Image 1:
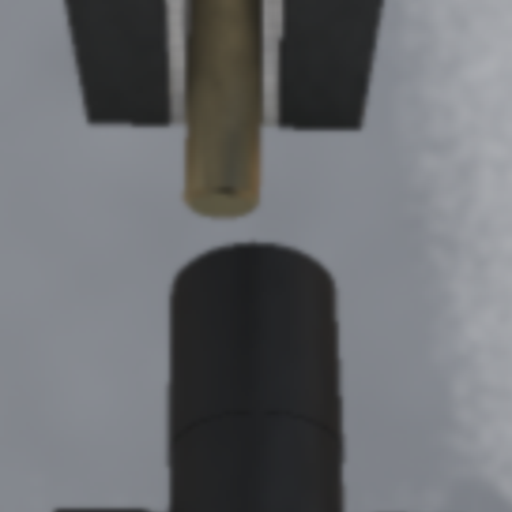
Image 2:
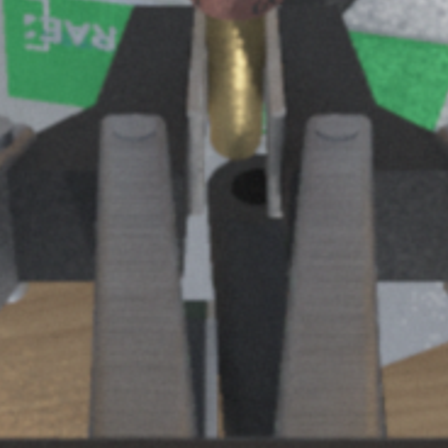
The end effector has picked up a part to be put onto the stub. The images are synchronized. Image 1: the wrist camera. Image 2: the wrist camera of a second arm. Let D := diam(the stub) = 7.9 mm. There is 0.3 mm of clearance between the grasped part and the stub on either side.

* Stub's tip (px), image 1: (221, 207)
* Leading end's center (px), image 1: (253, 292)
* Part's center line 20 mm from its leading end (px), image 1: (255, 461)
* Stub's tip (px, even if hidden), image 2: (235, 139)
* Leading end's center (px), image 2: (258, 186)
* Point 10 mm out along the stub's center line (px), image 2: (235, 173)
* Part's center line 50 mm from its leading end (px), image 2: (265, 400)
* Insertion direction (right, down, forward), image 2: [0.00, -0.66, -0.75]
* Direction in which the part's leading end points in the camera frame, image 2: [-0.03, -0.87, -0.49]
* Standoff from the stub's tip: 10 mm
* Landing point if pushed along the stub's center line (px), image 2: (259, 152)
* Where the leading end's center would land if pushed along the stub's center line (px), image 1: (255, 199)
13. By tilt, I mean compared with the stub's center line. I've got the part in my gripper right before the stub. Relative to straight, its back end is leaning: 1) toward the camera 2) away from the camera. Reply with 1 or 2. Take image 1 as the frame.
1
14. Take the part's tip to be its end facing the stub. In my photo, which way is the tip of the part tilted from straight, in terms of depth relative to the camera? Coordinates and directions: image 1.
Away from the camera
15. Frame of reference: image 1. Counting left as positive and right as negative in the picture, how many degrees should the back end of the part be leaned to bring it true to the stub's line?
2°
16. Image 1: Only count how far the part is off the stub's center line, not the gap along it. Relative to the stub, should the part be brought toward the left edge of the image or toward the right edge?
It should be brought toward the left edge.
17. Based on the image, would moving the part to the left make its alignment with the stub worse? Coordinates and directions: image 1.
No
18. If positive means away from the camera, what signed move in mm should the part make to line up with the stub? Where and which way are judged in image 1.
+2 mm
